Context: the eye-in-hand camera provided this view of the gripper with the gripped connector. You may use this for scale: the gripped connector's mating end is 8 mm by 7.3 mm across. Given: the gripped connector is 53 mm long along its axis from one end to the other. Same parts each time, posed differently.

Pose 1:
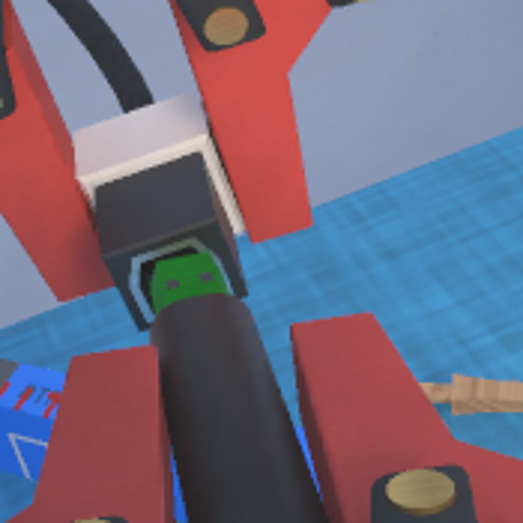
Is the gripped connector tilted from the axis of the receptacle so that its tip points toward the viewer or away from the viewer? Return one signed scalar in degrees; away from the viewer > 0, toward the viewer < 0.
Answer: +12
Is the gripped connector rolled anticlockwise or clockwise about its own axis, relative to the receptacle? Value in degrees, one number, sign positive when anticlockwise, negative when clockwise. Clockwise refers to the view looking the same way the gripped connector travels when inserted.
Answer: -12
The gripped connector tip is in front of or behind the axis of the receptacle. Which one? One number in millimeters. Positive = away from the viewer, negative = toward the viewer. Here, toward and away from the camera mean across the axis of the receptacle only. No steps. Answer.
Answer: -1.3
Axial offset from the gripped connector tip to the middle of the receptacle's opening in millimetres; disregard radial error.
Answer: 2.7 mm

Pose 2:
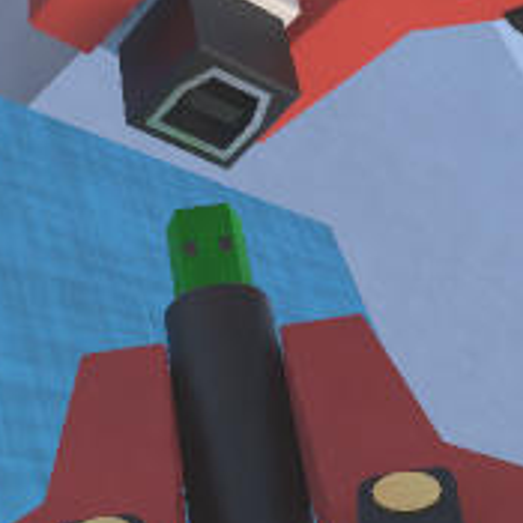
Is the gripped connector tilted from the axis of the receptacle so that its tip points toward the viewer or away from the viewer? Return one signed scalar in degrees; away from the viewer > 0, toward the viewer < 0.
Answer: -1
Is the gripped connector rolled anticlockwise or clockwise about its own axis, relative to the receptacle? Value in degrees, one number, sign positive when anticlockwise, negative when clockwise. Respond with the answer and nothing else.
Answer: +41
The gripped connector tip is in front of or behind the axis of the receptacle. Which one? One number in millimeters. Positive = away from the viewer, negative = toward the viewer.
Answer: +11.2
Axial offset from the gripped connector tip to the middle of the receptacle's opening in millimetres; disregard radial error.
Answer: 5.3 mm

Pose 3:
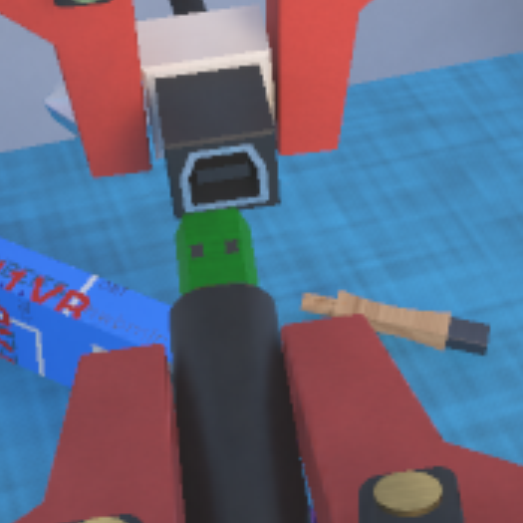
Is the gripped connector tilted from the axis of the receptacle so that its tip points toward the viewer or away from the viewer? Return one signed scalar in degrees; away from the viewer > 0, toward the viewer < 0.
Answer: 0
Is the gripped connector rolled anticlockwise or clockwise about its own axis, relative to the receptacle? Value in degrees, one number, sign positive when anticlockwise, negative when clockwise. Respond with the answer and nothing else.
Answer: 0
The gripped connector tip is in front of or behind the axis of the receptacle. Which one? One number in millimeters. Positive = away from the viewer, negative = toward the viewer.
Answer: -8.4
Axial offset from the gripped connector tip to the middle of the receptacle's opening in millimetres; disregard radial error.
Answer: 17.0 mm

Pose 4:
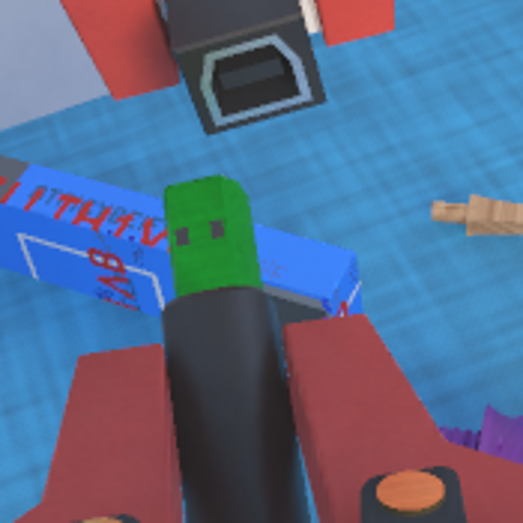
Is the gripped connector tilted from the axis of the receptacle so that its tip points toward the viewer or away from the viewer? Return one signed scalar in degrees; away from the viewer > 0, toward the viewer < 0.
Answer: -22
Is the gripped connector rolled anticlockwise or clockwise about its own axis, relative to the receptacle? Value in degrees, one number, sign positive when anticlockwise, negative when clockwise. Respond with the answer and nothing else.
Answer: +2
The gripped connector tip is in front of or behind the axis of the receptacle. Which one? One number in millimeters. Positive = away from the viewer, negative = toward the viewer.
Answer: +6.6
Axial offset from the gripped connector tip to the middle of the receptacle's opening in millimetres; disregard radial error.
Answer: 7.9 mm

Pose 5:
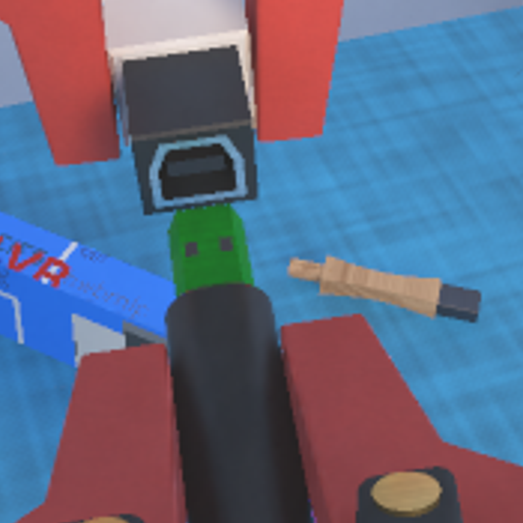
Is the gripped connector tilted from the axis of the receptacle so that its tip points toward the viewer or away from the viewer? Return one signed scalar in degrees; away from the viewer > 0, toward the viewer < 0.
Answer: 0
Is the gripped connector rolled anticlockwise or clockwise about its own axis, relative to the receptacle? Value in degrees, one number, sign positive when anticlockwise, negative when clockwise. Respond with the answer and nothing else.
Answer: 0
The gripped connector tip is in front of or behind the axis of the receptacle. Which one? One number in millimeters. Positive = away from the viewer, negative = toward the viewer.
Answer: 0.0
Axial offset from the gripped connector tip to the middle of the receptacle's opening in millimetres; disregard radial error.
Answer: 8.6 mm
